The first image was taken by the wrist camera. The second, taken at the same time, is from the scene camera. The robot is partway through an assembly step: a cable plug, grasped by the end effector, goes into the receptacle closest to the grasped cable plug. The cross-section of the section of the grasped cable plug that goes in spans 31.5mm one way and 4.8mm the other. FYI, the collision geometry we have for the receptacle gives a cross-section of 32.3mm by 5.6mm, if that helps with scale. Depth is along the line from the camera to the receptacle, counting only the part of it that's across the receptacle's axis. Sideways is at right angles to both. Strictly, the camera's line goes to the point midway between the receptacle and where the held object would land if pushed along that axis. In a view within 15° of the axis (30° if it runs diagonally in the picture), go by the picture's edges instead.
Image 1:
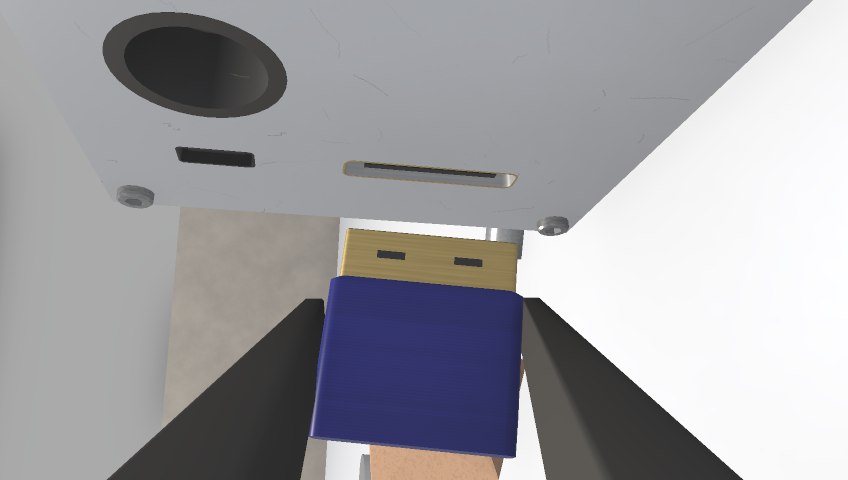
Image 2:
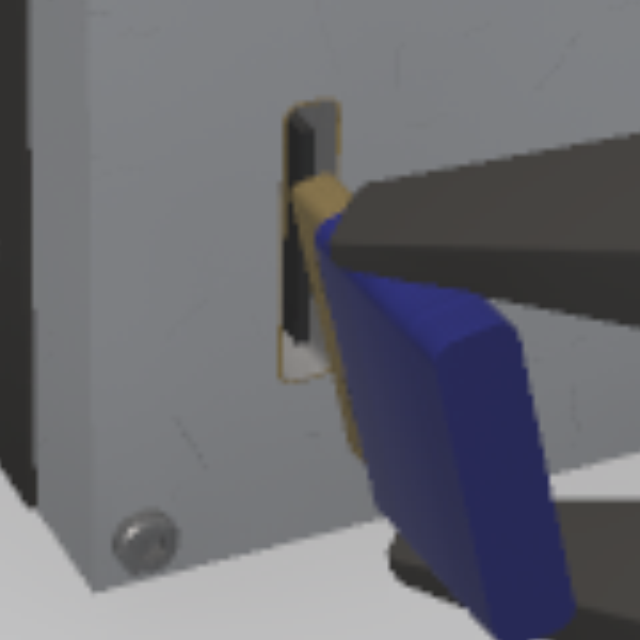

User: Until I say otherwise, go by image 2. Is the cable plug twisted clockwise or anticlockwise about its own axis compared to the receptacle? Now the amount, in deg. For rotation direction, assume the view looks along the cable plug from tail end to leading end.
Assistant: 11 deg anticlockwise

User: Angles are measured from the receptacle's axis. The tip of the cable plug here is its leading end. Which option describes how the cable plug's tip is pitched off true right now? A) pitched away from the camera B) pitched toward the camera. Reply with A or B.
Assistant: A
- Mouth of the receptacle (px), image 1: (431, 174)
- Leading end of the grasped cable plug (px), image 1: (431, 239)
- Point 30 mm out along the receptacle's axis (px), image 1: (432, 331)
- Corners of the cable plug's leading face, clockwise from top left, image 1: (345, 227), (518, 242), (515, 251), (348, 236)
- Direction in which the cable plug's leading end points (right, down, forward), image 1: [0.10, -0.93, 0.35]
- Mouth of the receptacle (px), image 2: (308, 243)
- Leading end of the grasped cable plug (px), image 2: (341, 313)
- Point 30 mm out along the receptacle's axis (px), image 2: (443, 400)
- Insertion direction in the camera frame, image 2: [-0.39, -0.46, 0.79]
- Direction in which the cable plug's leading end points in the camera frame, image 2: [-0.36, -0.38, 0.85]
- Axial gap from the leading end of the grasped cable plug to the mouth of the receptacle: 0.0122 m
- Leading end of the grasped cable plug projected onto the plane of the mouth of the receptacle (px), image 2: (289, 251)
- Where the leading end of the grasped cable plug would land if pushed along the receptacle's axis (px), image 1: (431, 180)

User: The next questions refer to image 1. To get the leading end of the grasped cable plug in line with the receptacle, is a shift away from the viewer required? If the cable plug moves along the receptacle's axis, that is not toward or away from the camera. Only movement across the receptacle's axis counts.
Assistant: No

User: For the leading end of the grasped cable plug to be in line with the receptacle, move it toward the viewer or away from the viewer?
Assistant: Toward
